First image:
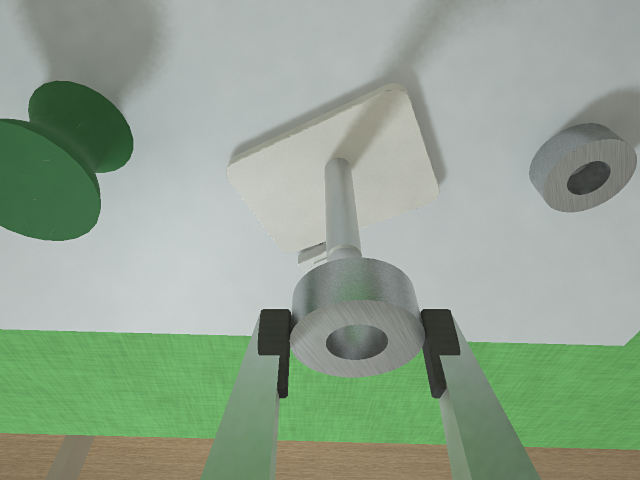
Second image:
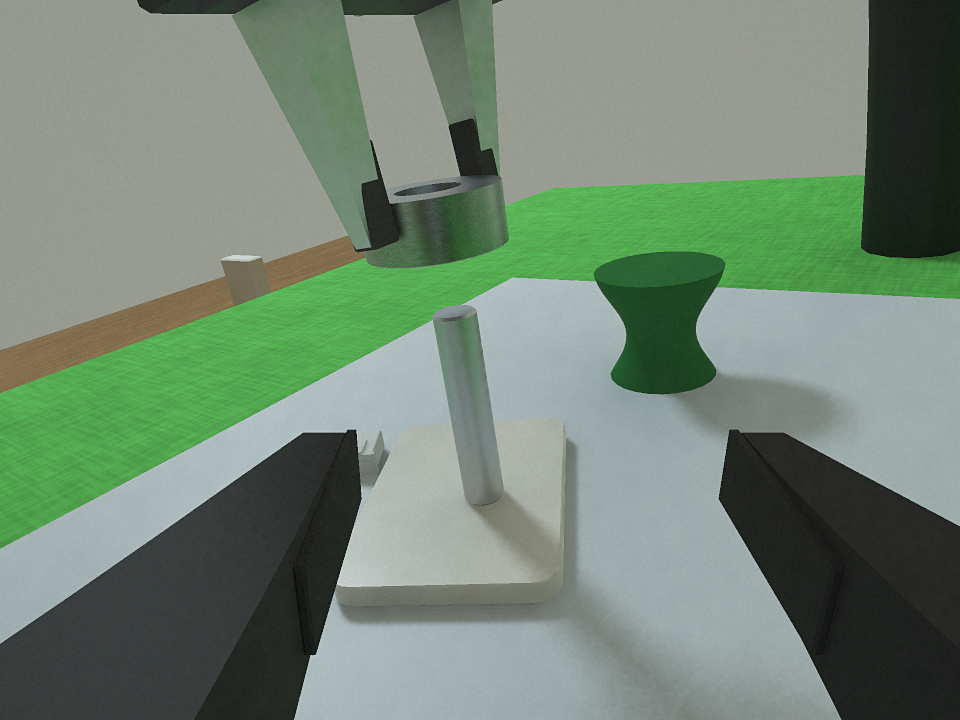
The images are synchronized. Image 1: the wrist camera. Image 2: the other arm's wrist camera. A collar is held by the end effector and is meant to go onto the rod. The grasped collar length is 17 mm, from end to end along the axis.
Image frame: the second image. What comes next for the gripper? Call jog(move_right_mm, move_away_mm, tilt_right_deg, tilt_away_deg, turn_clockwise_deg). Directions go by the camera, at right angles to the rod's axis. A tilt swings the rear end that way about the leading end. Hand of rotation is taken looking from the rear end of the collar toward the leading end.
jog(1.6, 1.3, 0, 0, 0)
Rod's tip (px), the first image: [344, 259]
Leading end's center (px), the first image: [353, 300]
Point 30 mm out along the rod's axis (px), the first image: [349, 324]
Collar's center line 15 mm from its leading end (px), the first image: [356, 337]
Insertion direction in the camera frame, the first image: [0.00, -0.67, 0.74]
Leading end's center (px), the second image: [437, 248]
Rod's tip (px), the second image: [454, 311]
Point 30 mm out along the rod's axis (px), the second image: [437, 210]
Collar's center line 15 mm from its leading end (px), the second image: [428, 195]
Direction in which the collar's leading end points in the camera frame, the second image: [0.14, 0.92, 0.37]
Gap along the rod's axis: 20 mm
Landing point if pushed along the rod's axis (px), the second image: [448, 313]
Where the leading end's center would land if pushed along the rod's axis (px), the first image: [349, 260]
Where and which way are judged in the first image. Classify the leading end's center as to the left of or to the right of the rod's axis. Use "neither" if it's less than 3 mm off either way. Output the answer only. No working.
neither
